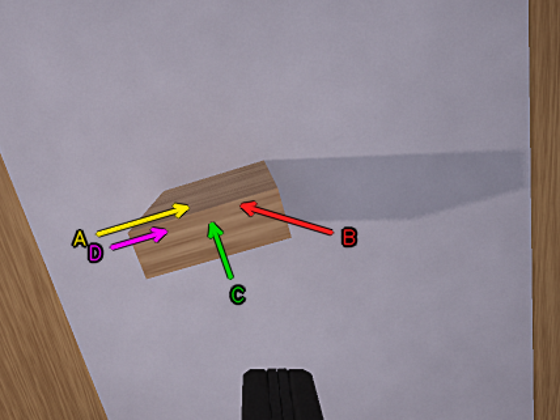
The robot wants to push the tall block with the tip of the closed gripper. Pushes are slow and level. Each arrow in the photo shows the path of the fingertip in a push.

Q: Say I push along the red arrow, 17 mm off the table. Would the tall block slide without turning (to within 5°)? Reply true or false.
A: false
